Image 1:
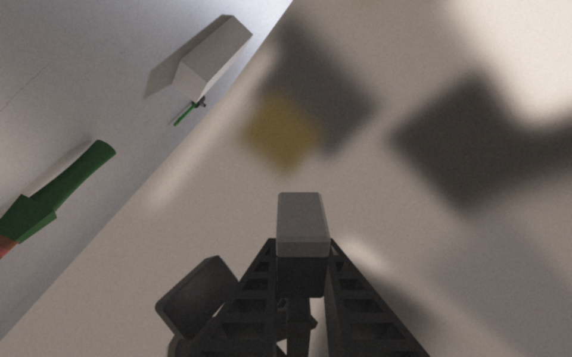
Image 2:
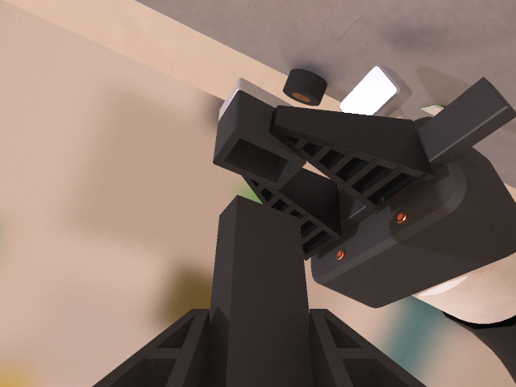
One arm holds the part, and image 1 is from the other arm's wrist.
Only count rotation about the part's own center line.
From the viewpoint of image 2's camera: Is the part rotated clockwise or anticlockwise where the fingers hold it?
clockwise
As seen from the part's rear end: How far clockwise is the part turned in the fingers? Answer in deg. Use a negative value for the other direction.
+31
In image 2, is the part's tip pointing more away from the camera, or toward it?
away
